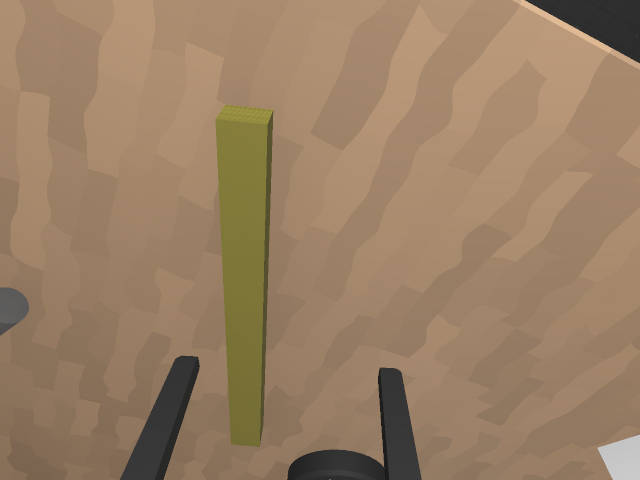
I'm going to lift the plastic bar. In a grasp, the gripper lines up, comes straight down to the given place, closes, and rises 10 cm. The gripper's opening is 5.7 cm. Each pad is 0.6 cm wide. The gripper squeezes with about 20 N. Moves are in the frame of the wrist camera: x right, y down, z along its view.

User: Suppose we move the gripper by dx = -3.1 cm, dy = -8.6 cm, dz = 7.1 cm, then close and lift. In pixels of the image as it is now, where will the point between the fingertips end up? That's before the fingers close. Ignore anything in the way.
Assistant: (234, 144)

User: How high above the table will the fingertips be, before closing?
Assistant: 0.5 cm

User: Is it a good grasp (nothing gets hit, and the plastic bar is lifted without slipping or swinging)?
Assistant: Yes.

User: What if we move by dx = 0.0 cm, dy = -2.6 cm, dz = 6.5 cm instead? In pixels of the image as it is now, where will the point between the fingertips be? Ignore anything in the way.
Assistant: (298, 269)

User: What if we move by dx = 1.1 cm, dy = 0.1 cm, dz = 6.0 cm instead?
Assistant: (322, 330)

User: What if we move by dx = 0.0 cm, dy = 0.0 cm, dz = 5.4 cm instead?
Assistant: (297, 331)

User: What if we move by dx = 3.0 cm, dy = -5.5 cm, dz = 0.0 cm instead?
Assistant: (383, 192)
